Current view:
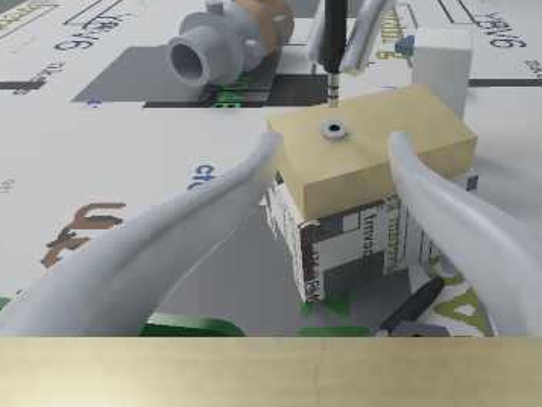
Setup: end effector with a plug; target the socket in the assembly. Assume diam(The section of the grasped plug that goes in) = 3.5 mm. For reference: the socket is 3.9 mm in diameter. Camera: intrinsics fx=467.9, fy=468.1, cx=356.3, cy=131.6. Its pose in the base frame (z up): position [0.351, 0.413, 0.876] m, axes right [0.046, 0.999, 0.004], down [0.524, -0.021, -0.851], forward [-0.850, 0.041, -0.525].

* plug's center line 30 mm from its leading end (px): (335, 20)
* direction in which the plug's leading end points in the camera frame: [-0.06, 0.82, 0.58]
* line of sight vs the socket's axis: 53°
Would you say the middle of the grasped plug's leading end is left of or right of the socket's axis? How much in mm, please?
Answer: left, 1 mm
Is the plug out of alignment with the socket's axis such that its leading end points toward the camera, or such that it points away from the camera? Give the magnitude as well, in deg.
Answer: toward, 2°
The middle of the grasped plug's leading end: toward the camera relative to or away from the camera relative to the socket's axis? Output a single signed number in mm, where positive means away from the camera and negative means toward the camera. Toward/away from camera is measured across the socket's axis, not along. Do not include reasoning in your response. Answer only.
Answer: 2
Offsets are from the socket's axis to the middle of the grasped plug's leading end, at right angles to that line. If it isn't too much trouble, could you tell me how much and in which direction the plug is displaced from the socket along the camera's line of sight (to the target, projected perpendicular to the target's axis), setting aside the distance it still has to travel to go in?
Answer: 2 mm away from the camera
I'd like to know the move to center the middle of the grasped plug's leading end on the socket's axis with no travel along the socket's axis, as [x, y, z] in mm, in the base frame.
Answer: [2.1, 0.6, -0.2]
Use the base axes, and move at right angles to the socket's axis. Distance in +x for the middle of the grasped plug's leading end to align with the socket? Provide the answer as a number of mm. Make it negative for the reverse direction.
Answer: 2
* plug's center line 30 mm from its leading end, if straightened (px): (334, 21)
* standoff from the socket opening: 7 mm
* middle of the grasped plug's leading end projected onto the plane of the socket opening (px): (332, 124)
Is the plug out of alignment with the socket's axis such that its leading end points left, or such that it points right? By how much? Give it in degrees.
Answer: left, 1°
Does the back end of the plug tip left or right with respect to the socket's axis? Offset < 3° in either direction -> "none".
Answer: none
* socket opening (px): (334, 128)
